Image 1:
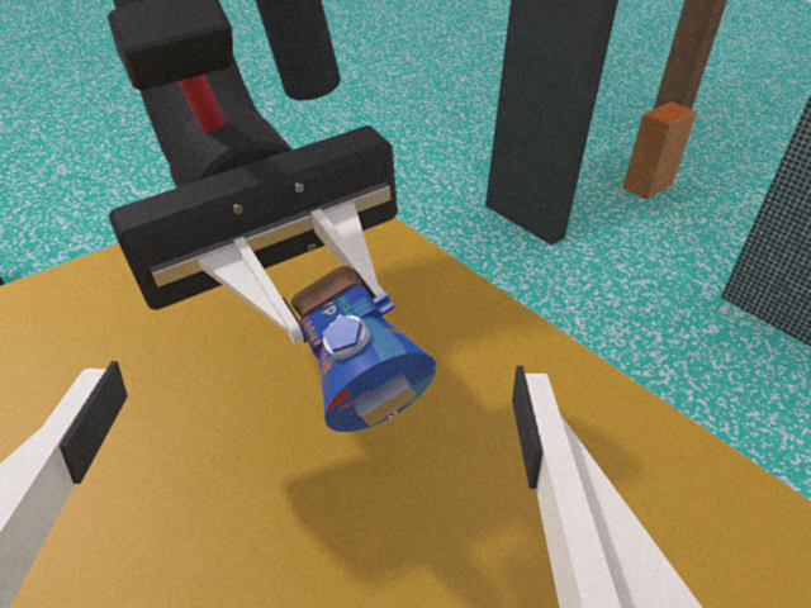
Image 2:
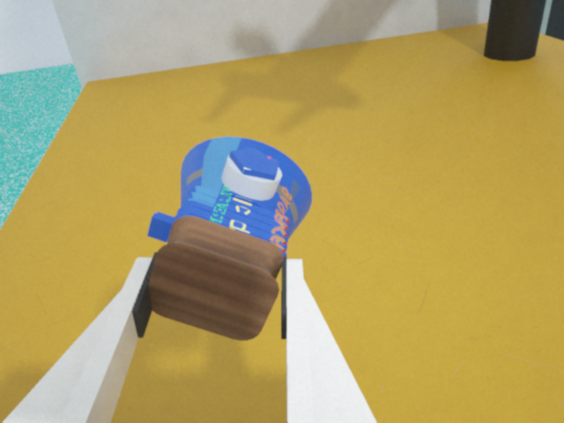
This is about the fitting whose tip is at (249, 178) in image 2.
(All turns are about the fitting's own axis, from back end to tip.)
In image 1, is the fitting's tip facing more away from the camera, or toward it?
Toward

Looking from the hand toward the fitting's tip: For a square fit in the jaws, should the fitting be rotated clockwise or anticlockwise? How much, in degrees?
Anticlockwise, 19 degrees
